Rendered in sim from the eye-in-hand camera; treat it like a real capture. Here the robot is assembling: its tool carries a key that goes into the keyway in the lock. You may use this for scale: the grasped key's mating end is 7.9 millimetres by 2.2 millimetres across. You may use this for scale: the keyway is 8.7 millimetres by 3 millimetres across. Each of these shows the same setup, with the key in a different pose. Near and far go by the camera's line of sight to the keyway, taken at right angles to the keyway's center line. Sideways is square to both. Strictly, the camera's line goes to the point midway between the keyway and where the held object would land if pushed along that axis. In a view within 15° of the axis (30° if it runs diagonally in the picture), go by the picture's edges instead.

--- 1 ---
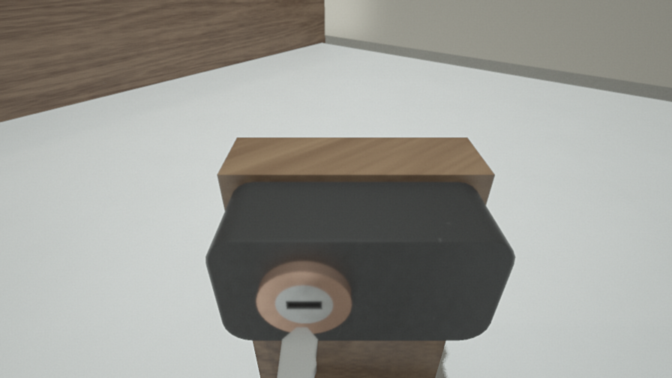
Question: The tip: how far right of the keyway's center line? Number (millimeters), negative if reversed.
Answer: 0.0
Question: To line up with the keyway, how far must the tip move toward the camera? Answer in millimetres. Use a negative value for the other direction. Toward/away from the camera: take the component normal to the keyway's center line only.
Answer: 0.0
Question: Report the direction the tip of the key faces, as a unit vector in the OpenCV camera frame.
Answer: [0.00, -0.55, 0.83]
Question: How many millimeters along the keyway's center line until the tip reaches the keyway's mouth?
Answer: 6.9 mm

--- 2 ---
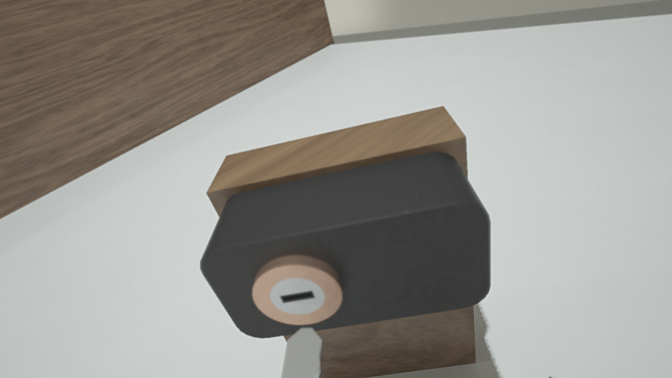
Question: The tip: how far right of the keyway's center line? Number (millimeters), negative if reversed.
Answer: +3.1
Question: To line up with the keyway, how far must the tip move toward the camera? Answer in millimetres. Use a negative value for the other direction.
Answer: -2.6
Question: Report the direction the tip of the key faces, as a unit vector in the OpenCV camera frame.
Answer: [0.04, -0.55, 0.84]
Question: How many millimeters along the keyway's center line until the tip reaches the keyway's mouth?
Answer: 11.6 mm

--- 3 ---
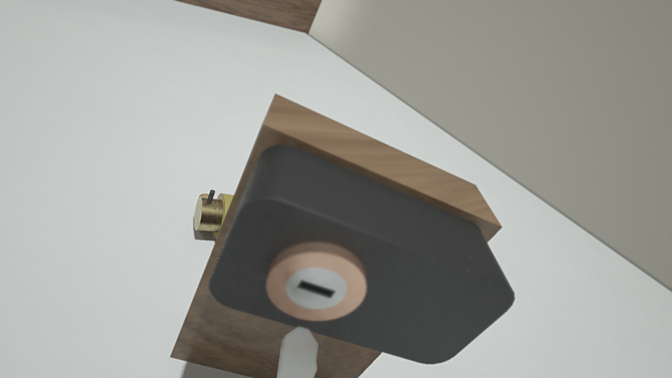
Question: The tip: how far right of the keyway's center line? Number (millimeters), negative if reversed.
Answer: -2.7
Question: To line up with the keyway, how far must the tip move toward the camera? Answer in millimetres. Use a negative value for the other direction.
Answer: +6.8
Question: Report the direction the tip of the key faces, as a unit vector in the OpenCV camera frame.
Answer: [0.00, -0.55, 0.83]
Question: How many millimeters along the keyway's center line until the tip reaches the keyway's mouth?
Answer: 6.3 mm

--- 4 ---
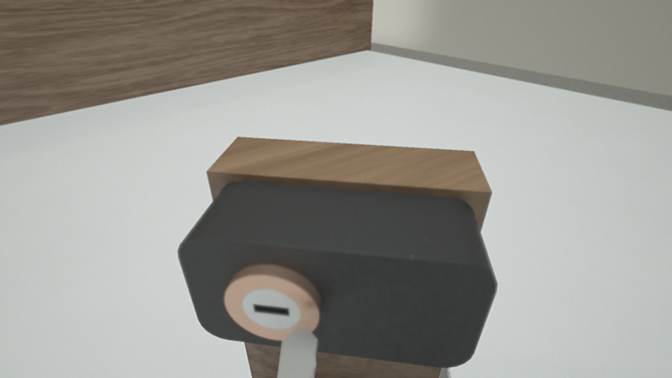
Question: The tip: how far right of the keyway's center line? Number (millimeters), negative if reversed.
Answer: +8.1
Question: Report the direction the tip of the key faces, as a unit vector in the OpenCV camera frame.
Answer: [0.00, -0.55, 0.83]
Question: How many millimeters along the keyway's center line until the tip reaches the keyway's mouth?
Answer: 3.9 mm

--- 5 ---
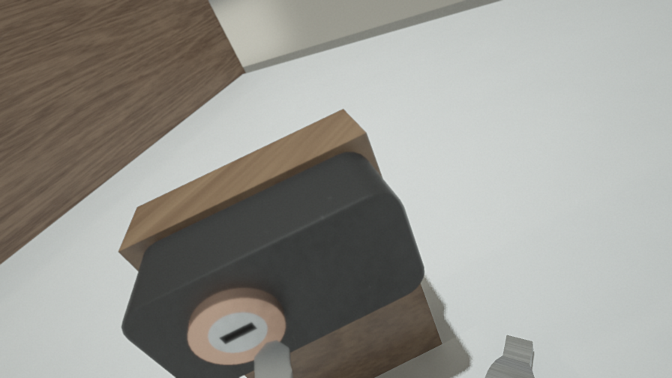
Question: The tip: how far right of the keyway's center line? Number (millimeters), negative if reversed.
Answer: +7.5
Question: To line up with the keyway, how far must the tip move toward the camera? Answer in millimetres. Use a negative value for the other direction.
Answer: -2.6
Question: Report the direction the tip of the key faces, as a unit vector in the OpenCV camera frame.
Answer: [-0.23, -0.43, 0.88]
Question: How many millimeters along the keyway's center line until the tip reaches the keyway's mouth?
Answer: 7.0 mm

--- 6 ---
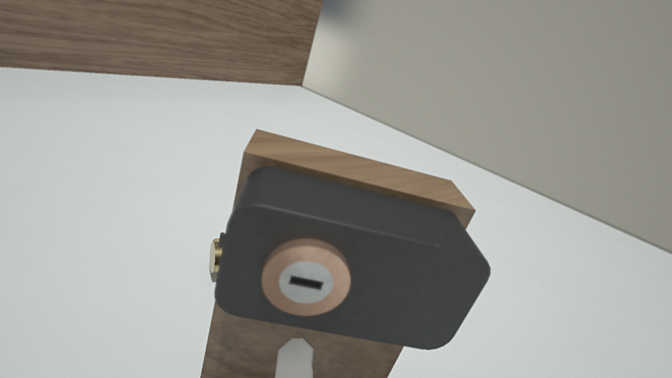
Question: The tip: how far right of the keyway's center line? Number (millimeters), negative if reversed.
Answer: -1.3
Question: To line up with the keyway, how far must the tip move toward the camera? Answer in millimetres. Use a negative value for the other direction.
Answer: +5.3
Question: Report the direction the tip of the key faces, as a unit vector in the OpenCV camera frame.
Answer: [-0.04, -0.44, 0.90]
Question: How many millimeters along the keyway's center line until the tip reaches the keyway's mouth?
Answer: 14.1 mm

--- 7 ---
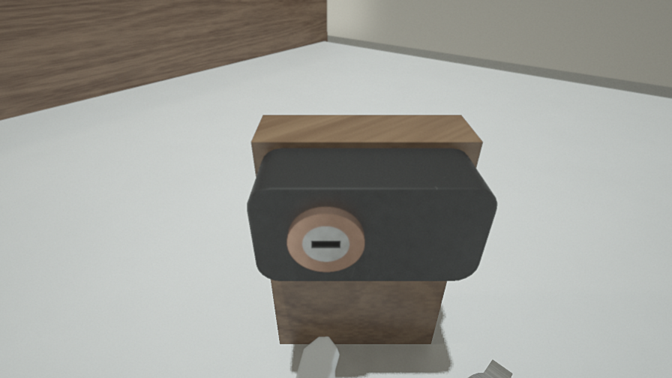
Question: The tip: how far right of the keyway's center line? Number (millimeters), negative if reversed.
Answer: +0.3
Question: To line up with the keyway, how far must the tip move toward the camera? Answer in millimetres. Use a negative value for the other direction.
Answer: +1.8
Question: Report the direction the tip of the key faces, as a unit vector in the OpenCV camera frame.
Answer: [0.17, -0.46, 0.87]
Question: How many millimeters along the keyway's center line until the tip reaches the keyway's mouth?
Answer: 30.1 mm

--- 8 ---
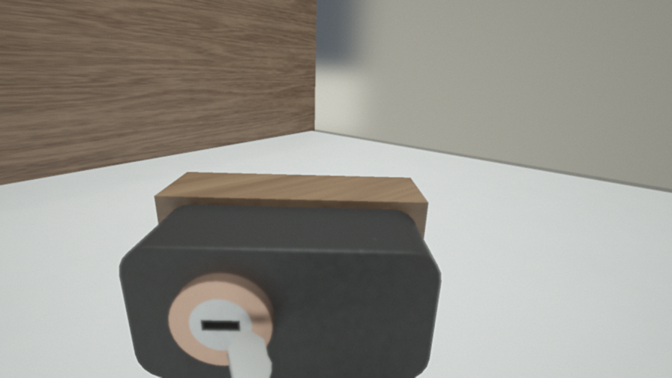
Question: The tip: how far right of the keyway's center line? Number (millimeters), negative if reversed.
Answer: +5.3
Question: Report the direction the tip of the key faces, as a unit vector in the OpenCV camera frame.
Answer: [-0.41, -0.57, 0.71]
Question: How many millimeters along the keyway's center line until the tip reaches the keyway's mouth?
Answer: 2.8 mm
